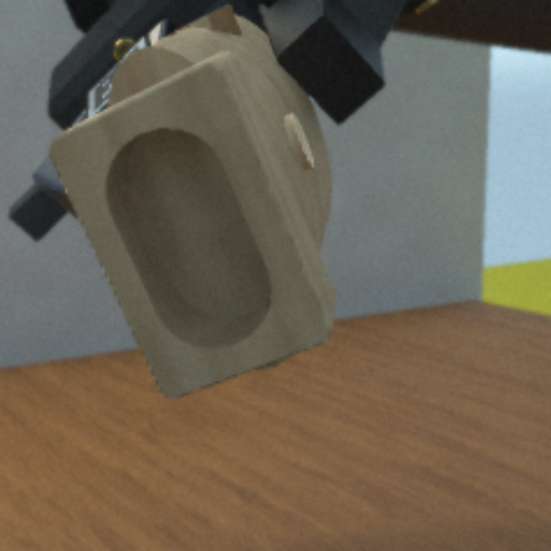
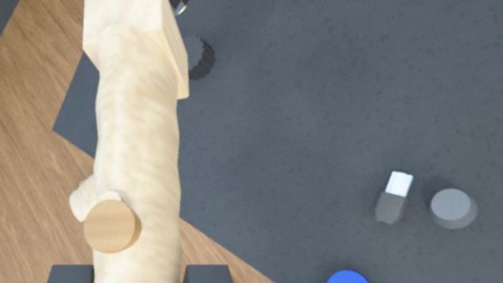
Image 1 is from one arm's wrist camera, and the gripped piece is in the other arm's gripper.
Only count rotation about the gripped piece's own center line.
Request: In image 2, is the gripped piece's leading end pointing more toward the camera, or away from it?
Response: Away
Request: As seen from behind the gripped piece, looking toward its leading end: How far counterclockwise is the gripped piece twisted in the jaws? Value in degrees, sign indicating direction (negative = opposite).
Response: 18
